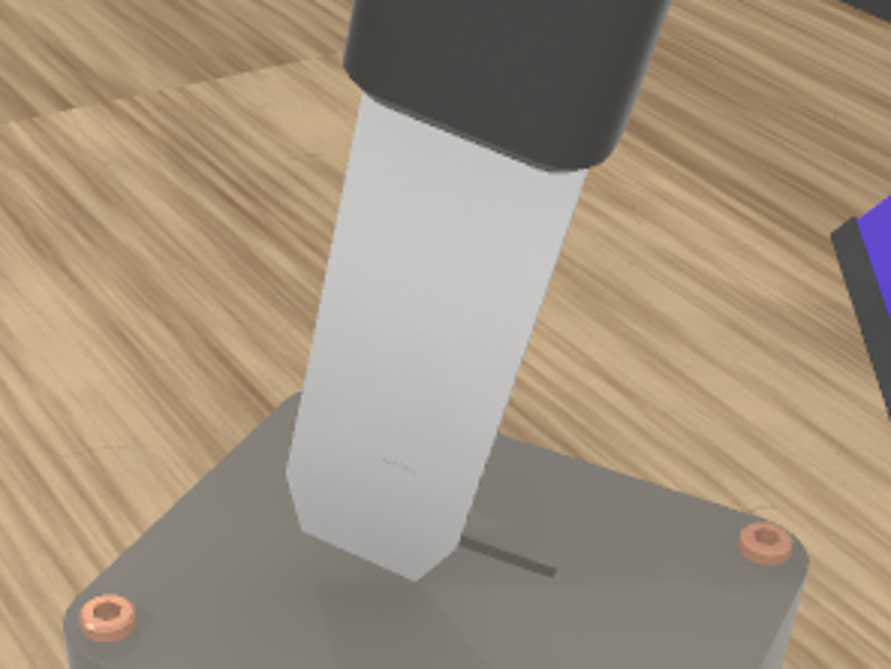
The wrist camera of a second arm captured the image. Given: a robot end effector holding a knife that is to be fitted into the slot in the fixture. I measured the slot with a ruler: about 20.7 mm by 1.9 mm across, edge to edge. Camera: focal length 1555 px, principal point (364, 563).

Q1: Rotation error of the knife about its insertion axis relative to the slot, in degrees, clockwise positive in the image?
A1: -6
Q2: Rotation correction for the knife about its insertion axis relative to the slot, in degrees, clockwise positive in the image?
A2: +6
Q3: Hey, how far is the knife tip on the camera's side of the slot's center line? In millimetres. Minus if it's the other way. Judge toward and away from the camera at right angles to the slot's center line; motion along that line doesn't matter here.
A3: 5.4
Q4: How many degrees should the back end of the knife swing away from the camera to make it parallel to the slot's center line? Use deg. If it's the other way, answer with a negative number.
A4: 11
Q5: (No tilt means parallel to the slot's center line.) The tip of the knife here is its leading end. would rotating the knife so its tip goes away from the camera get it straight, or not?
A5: no
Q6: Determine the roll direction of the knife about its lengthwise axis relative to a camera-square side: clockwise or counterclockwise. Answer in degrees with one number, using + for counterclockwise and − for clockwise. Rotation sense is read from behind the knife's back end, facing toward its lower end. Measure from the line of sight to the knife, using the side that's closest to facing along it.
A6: -11
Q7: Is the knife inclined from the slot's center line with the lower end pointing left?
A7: Yes
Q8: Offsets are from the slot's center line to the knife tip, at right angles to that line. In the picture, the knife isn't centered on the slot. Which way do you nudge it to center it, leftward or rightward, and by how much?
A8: Rightward, 12.4 mm
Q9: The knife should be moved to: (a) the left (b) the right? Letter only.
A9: b
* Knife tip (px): (359, 554)
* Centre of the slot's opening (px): (470, 541)
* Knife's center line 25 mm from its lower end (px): (402, 396)
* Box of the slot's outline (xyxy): [386, 509, 558, 576]
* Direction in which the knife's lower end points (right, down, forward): [-0.17, 0.62, 0.77]
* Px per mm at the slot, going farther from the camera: 5.5
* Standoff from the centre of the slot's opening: 1.7 mm
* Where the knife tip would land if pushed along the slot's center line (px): (358, 566)
